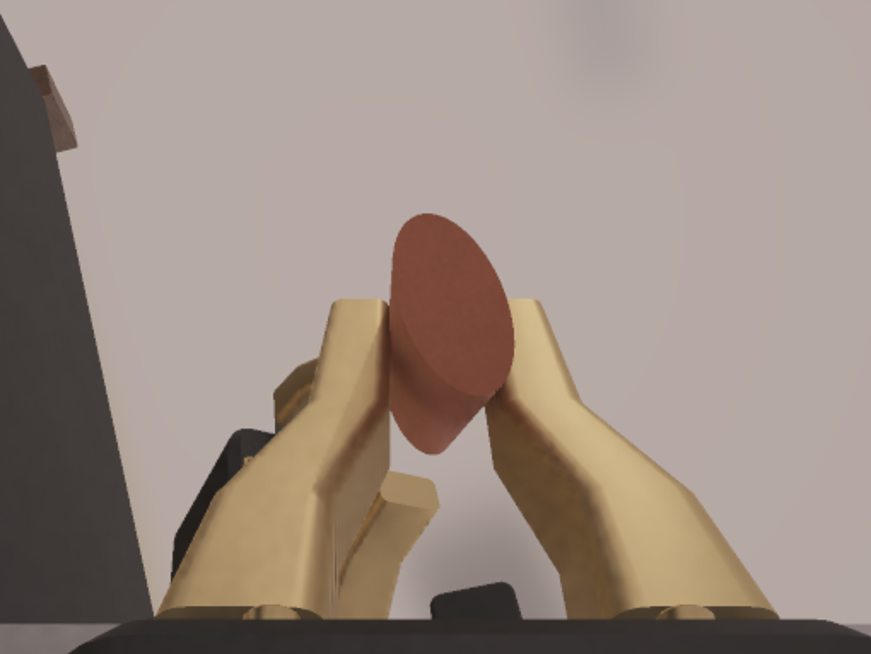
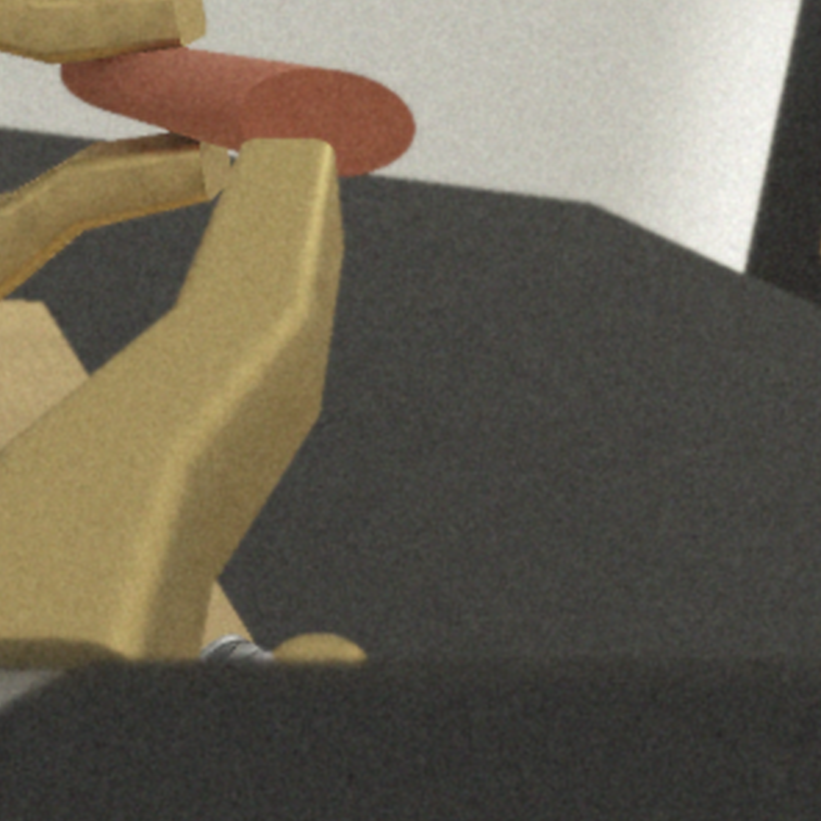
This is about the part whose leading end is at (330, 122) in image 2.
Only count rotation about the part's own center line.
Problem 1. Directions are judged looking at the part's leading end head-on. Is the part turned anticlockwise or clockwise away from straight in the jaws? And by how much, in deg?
Clockwise, 20 degrees
